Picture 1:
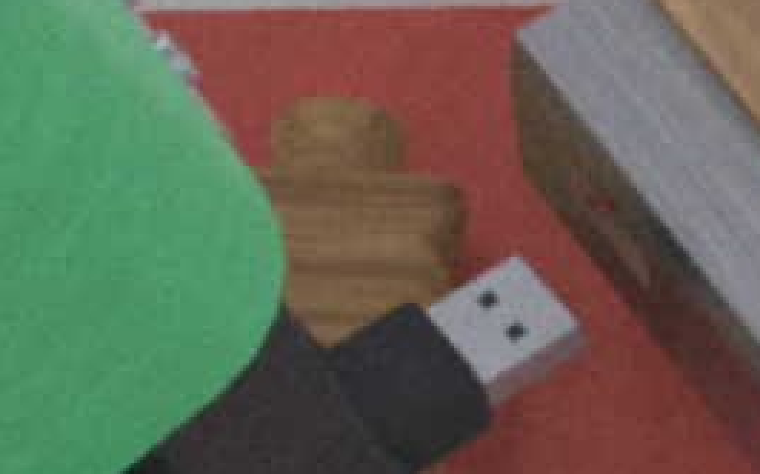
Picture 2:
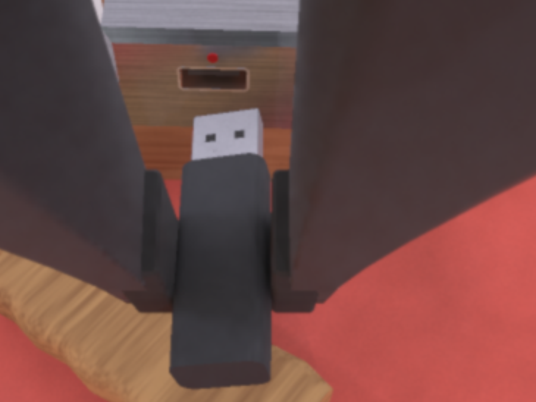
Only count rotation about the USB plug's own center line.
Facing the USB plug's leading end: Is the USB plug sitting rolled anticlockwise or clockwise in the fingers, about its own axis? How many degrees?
clockwise, 11 degrees
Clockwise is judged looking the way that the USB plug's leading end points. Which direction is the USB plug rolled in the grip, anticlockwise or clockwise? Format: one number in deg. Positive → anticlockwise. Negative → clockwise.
+11
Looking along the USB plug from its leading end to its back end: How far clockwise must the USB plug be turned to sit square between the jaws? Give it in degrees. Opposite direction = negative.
-11
